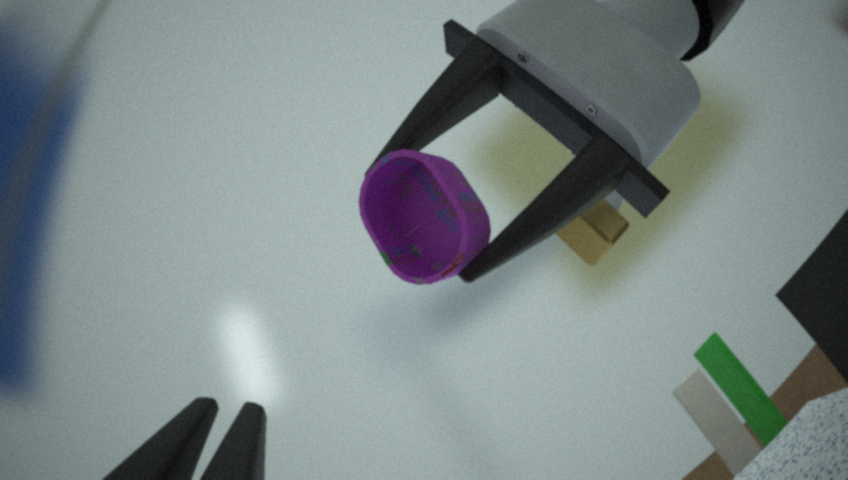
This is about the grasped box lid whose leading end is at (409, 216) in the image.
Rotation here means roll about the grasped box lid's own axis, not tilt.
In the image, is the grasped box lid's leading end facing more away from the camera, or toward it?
Toward

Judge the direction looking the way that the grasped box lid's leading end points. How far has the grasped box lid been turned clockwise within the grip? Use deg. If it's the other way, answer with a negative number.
-13

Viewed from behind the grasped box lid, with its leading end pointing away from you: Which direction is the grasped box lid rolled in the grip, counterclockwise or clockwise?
Counterclockwise

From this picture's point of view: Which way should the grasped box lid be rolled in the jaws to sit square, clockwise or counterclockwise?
Counterclockwise
